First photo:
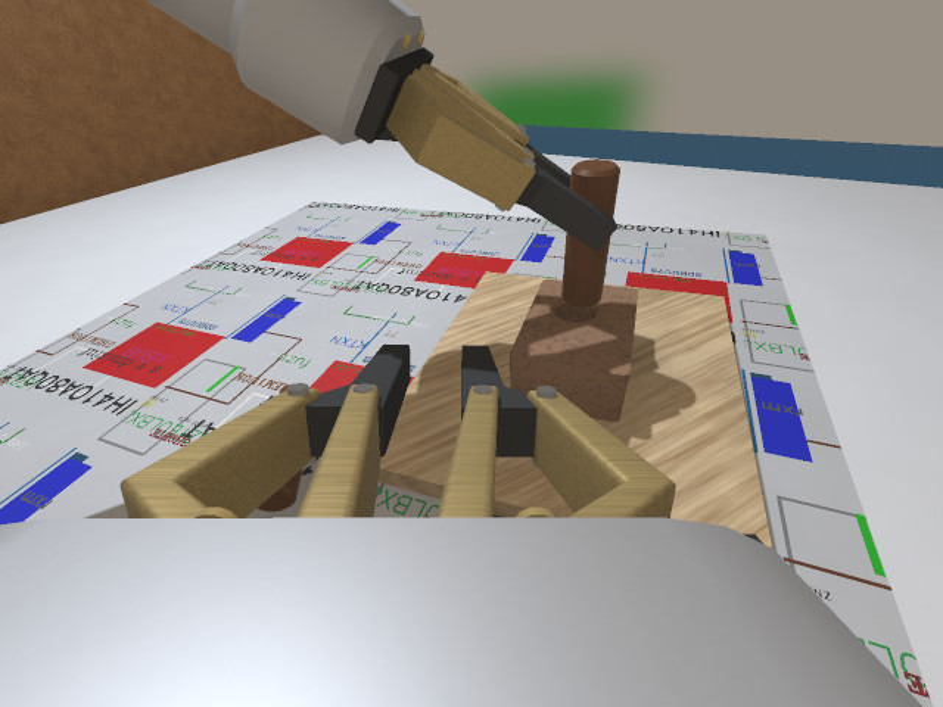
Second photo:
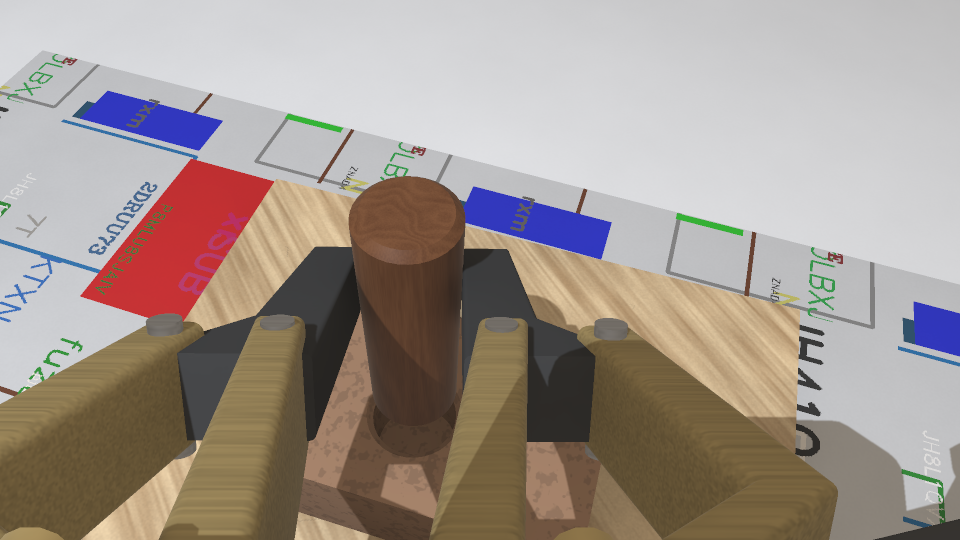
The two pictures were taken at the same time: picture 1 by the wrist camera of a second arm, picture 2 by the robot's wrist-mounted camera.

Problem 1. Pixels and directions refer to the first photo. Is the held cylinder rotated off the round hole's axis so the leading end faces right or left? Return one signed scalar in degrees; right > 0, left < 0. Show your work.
Leading end at (581, 298)
50 mm back along its center line: (591, 202)
If it were straight, that would be at (591, 201)
The difference has a component of 0.4 px right
At about 2.32 px/mm, that's 0.4 / 2.32 = 0.2 mm
Its rear end leans asin(0.2 / 50) = 0° that way
Answer: 0

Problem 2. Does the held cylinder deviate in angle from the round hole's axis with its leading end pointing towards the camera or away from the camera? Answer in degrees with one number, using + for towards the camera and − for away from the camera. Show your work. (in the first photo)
If it were straight, the held cylinder would be seen about 59° from end-on
It's seen about 58° from end-on
Its rear end leans 59 - 58 = 1° towards the camera, so its leading end points away from the camera
Answer: -1
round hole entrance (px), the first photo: (575, 309)
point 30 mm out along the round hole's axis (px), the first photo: (580, 257)
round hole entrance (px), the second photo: (414, 412)
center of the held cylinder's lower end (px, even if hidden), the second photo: (414, 390)
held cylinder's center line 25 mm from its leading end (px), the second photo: (412, 336)
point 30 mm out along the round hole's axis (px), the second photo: (409, 350)
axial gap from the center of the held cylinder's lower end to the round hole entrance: 6.9 mm
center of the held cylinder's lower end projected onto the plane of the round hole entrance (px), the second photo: (415, 403)
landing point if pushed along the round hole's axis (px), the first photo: (579, 309)

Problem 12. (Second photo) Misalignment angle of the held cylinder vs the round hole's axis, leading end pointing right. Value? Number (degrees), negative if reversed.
-1
